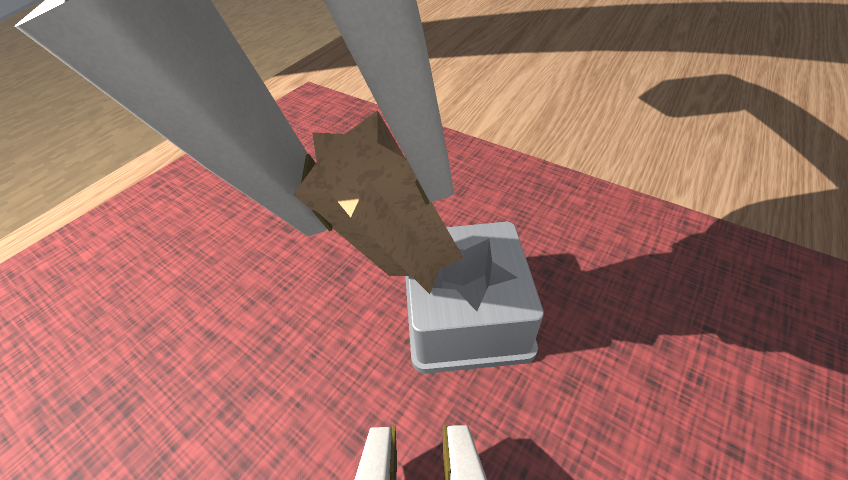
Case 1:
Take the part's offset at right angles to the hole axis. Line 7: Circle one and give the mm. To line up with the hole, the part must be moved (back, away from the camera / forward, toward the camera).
Forward, toward the camera, 2.5 mm
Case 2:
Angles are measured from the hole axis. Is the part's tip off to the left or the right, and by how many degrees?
The right, 14°
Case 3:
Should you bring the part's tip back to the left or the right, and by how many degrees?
The left, 14°
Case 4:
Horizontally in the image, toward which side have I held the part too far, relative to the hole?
The left.
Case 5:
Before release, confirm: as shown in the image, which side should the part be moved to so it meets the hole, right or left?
Right
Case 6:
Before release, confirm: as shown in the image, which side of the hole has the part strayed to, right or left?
Left
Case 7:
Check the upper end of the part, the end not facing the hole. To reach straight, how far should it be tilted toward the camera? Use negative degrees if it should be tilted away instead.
-18°
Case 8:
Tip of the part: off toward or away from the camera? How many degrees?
Away, 18°
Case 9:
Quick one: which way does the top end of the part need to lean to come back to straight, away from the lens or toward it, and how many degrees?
Away from the lens, 18°
